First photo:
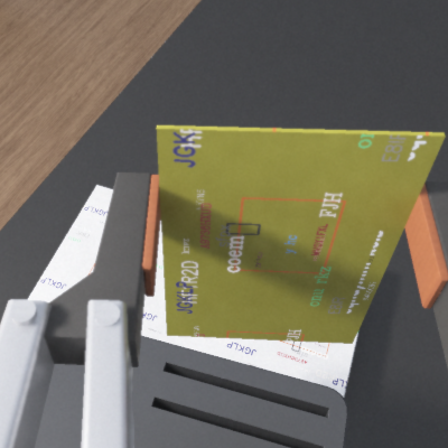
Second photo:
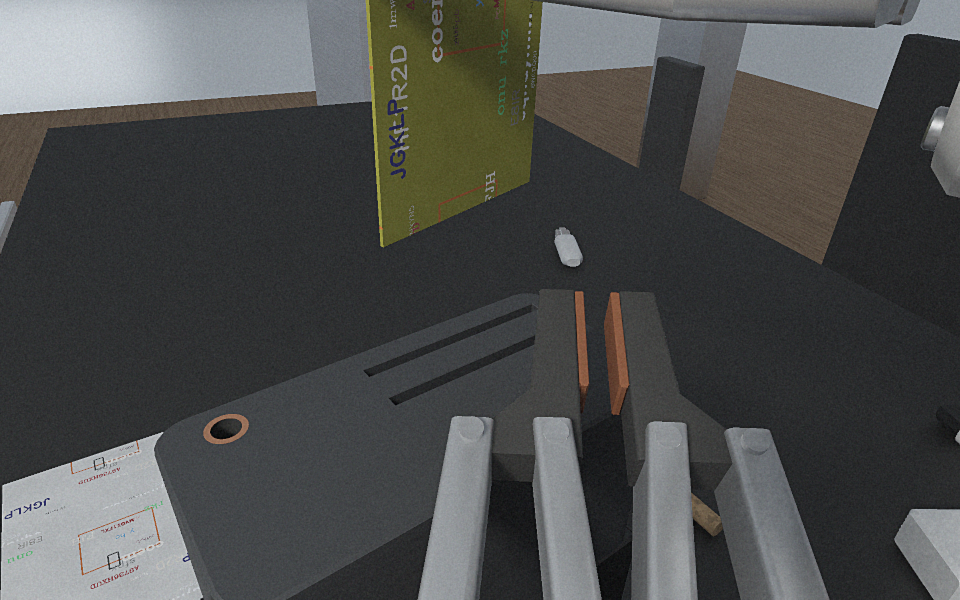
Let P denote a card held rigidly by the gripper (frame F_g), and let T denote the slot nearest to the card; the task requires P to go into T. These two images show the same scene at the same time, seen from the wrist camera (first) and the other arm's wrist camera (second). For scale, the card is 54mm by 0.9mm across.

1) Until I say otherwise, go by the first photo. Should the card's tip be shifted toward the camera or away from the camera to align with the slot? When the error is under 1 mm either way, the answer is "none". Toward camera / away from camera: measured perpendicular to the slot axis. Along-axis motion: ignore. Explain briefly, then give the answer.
The first photo: bottom at [258, 338], slot at [244, 388]
The second photo: bottom at [463, 210], slot at [458, 336]
Let g be the gap along the axis, d the offset away from the first photo's camera, and s the offset to the right in the first photo
s ≈ 1.5 mm
In the first photo it looks 14.7 mm out along the axis: 0.39 g + 0.92 d - 0.01 s = 14.7
In the second photo it looks 30.9 mm out along the axis: 0.82 g + 0.45 d + 0.35 s = 30.9
Solving: g = 36.8 mm, d = 0.4 mm
Answer: none

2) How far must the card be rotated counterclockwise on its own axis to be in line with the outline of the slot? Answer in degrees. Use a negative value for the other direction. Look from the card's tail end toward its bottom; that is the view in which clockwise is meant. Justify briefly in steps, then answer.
Across its bottom, its midline runs from [171, 334] to [347, 342]
Matched to the slot, that would run from [174, 316] to [347, 362]
So it's rolled about 14° counterclockwise
Answer: -14
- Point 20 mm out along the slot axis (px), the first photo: [249, 363]
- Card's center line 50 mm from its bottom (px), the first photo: [277, 240]
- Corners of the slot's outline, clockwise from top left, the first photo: [166, 362], [329, 408], [328, 417], [163, 370]
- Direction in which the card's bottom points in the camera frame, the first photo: [0.02, 0.64, 0.77]
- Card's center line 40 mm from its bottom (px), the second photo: [466, 36]
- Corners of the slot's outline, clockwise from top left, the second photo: [363, 369], [532, 303], [539, 308], [369, 376]
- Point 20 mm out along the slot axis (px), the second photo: [459, 273]
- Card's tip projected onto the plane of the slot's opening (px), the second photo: [461, 334]
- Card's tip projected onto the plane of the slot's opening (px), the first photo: [249, 388]
